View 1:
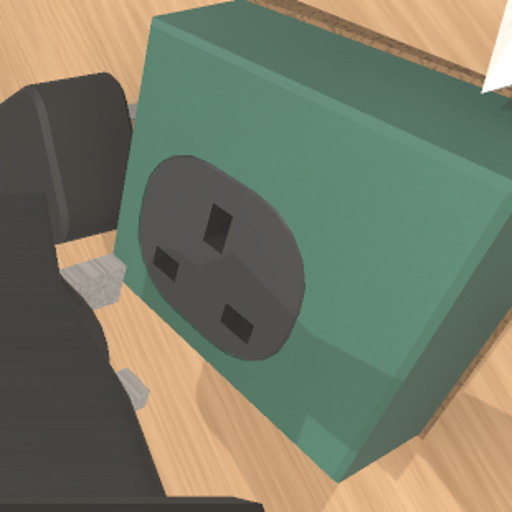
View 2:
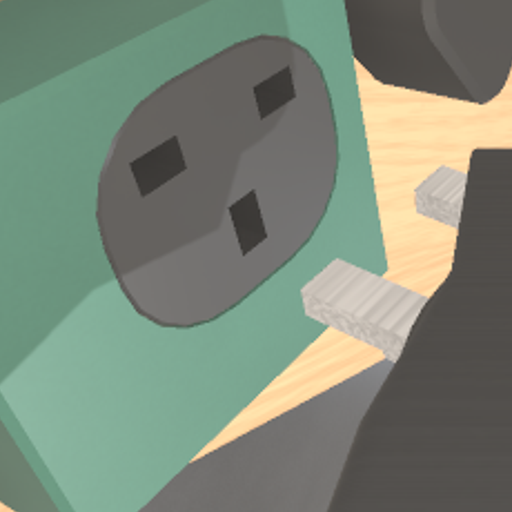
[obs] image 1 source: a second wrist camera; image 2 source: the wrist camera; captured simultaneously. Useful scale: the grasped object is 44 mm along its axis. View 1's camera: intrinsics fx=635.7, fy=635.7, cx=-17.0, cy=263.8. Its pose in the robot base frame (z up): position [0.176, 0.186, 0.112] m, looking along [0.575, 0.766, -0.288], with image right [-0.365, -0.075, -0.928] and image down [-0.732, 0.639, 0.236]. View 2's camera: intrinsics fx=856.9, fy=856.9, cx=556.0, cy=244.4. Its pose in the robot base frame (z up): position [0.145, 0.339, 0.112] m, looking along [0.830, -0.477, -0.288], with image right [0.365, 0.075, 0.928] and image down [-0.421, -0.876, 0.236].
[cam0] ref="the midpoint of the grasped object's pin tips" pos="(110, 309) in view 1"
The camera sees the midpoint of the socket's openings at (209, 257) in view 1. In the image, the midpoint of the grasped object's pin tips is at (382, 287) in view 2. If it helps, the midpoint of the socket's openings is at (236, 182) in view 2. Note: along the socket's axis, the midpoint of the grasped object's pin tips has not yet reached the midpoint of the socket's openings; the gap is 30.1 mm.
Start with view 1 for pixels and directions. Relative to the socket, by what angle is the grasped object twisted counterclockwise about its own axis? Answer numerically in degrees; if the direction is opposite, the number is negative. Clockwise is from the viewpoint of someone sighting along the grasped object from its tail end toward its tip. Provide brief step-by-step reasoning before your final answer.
Across its tip, its midline runs from (66, 265) to (161, 360)
Matched to the socket, that would run from (66, 265) to (161, 360)
So it's rolled about 0°
Answer: 0
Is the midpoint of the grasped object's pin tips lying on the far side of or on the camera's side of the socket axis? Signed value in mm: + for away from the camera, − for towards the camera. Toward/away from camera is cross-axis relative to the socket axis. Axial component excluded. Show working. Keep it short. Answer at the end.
View 1: tip at (110, 309), socket at (209, 257)
View 2: tip at (382, 287), socket at (236, 182)
Let g be the gap along the axis, d the offset away from view 1's camera, and s the offset downward in view 1
s ≈ 2.2 mm
In view 1 it looks 19.1 mm out along the axis: 0.77 g + 0.64 d - 0.01 s = 19.1
In view 2 it looks 6.6 mm across the axis (down is positive): -0.99 d + 0.12 s = 6.6
Solving: g = 30.2 mm, d = -6.4 mm
Answer: -6.4
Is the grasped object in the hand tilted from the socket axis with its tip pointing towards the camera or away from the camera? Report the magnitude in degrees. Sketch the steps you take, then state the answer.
Tip at (110, 309)
10 mm back along its center line: (64, 325)
If it were straight, that would be at (63, 327)
The difference has a component of 1.1 px towards the camera
At about 2.51 px/mm, that's 1.1 / 2.51 = 0.4 mm
Its tail end leans asin(0.4 / 10) = 2° that way, so its tip points away from the camera
Answer: away, 2 degrees
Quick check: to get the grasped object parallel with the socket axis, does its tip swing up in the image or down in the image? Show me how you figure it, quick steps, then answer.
Tip at (110, 309)
10 mm back along its center line: (64, 325)
If it were straight, that would be at (63, 327)
The difference has a component of 1.7 px up in the image
At about 5.75 px/mm, that's 1.7 / 5.75 = 0.3 mm
Its tail end leans asin(0.3 / 10) = 2° that way, so its tip points down in the image
Answer: up
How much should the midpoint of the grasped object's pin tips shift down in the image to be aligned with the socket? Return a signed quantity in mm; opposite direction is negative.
-2.2
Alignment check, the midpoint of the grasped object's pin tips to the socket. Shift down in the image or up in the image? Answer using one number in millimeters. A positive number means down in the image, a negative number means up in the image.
-2.2
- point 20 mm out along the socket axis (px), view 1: (132, 287)
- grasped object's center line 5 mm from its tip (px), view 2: (414, 301)
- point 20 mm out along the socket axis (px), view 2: (345, 221)
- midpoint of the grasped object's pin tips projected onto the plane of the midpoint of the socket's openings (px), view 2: (214, 222)
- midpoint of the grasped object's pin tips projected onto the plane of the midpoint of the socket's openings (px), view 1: (233, 260)
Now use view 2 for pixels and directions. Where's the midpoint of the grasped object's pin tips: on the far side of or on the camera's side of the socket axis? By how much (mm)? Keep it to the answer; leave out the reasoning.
camera's side, 1.2 mm
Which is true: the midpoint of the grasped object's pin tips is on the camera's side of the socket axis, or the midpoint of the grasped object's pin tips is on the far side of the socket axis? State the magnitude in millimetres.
camera's side, 1.2 mm
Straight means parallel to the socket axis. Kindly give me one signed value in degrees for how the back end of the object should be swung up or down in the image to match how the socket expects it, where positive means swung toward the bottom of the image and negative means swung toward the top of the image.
-2°
